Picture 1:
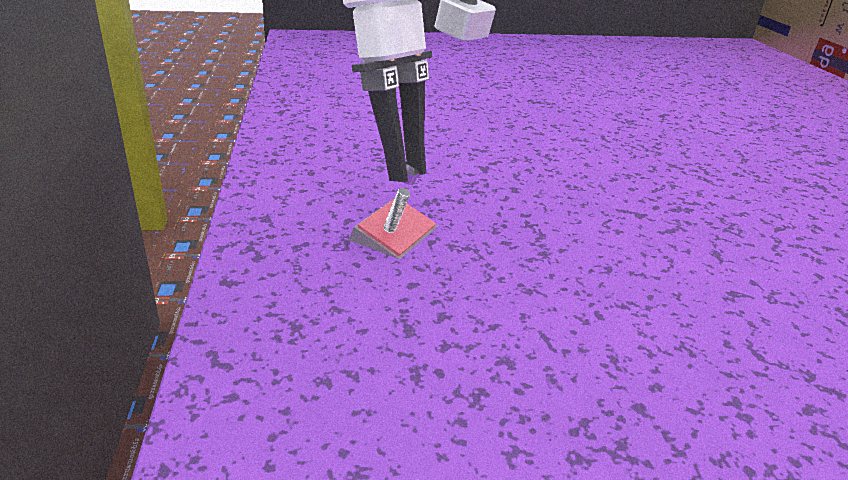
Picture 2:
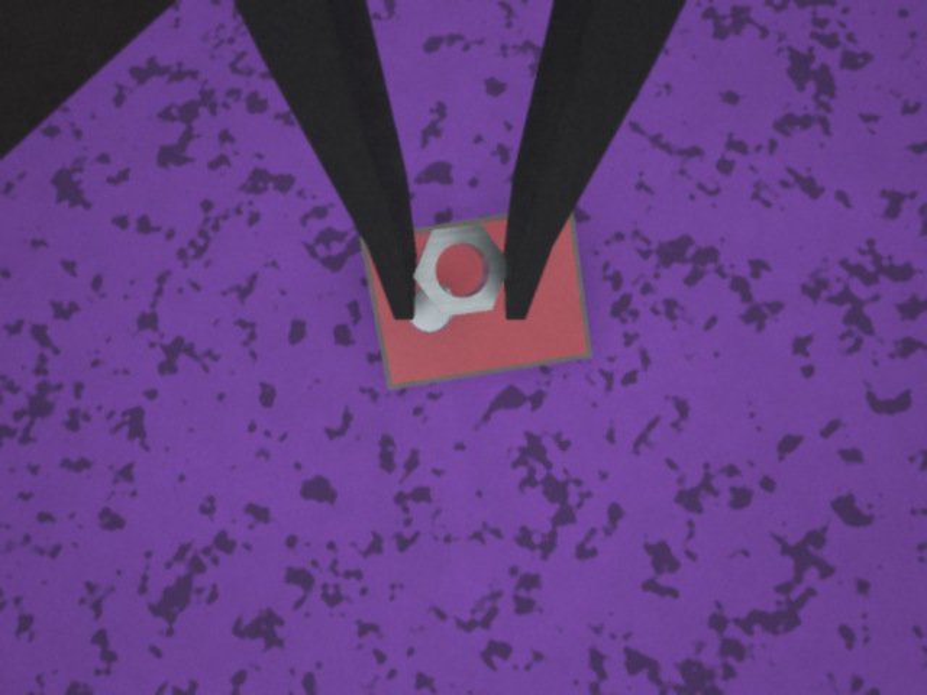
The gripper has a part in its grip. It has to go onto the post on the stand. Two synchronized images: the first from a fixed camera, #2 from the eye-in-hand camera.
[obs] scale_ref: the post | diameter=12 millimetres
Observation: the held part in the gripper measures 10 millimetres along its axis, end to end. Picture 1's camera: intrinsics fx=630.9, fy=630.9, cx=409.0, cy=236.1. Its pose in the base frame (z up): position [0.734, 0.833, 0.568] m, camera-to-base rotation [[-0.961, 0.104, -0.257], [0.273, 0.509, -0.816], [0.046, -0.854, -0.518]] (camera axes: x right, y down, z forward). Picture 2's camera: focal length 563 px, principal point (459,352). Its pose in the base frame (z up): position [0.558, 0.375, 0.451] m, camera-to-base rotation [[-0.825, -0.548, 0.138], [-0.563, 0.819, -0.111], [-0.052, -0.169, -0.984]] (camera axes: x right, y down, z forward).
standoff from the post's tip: 6 mm
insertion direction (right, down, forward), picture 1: [-0.31, 0.72, 0.62]
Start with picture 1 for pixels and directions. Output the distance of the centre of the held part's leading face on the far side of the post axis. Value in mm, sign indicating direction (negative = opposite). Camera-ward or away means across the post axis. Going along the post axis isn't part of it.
11
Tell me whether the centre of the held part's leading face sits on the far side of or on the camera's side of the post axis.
far side
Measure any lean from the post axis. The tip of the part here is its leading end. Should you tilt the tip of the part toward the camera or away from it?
away
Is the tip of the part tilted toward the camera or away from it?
toward
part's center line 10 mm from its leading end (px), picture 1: (408,168)
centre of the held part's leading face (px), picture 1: (403,177)
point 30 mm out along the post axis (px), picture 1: (415,165)
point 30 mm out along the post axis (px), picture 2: (421,320)
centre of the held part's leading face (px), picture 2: (457,270)
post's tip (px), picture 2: (429,310)
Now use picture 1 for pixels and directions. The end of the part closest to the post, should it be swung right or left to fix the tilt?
It should be swung right.
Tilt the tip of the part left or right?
Right
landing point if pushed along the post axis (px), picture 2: (457,270)
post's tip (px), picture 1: (404,191)
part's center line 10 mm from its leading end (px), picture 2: (462,270)
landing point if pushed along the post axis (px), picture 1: (401,183)
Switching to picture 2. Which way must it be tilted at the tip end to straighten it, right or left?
right
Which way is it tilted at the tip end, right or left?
left
